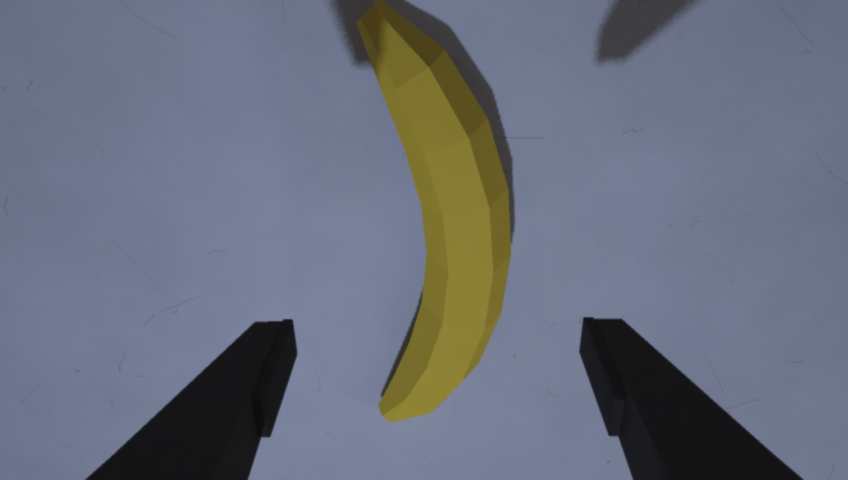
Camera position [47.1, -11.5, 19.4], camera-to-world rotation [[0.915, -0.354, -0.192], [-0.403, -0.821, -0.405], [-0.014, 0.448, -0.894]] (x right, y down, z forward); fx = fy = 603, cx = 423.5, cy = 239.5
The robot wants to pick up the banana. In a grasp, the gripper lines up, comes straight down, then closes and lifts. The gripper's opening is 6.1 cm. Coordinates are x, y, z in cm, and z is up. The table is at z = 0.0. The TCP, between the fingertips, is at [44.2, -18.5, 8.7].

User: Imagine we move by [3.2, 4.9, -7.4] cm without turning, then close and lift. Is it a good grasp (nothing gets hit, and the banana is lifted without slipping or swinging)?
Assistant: No.

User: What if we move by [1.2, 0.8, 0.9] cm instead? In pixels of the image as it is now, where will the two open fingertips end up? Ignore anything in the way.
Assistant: [319, 309] and [638, 306]

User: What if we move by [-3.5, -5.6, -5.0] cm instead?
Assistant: [317, 407] and [498, 406]

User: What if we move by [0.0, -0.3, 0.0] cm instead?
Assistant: [303, 347] and [584, 345]
